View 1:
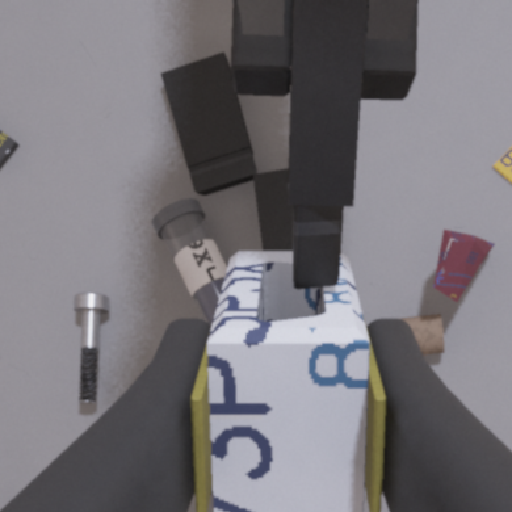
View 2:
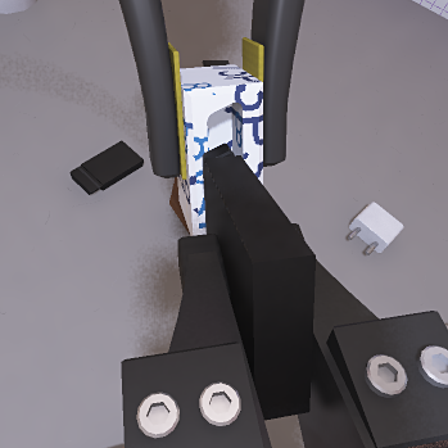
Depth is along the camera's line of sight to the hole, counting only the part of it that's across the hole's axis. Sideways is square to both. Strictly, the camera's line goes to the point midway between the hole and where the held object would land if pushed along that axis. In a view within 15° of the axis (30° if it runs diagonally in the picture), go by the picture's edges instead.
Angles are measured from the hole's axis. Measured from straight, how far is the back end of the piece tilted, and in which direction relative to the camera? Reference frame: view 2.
2.1°, toward the camera
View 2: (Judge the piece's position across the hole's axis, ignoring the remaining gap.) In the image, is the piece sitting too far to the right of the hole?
No
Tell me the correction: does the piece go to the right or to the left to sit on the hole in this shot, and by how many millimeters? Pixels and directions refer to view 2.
To the right, 7 millimeters
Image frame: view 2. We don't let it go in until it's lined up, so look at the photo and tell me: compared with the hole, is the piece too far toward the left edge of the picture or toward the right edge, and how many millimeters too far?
Toward the left edge, 7 mm
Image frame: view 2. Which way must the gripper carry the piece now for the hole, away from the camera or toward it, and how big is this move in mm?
Toward the camera, 6 mm.
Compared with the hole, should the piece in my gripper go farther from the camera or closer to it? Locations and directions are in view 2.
It should go closer to the camera.
